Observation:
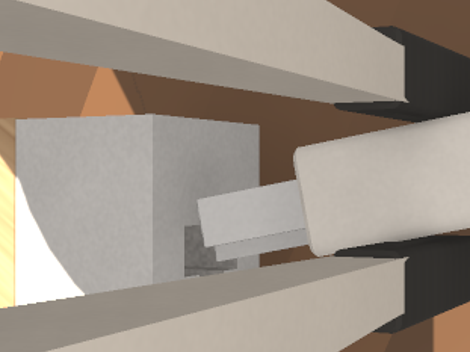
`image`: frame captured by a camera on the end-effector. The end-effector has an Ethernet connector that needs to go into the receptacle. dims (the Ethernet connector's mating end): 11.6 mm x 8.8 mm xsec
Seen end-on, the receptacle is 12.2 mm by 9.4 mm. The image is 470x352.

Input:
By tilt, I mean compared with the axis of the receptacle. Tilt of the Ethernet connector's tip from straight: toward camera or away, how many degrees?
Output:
Toward, 15.0°
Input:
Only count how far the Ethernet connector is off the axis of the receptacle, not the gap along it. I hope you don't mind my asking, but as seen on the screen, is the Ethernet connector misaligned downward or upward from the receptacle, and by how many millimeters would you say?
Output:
Upward, 3.7 mm
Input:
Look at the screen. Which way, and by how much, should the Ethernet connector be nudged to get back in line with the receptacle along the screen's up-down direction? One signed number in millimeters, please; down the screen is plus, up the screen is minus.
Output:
+3.7 mm
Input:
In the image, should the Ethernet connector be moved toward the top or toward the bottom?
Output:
Bottom
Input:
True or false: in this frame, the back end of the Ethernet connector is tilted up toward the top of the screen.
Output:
True
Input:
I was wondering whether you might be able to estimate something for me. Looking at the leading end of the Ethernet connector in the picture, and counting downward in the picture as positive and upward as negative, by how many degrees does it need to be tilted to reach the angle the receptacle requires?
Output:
-12.4°
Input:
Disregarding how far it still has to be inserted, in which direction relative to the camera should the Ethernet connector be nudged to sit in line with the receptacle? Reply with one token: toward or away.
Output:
away
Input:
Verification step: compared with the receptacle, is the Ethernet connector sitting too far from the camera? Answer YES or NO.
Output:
NO
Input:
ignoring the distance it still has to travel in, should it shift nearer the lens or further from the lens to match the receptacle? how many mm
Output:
further from the lens, 3.6 mm
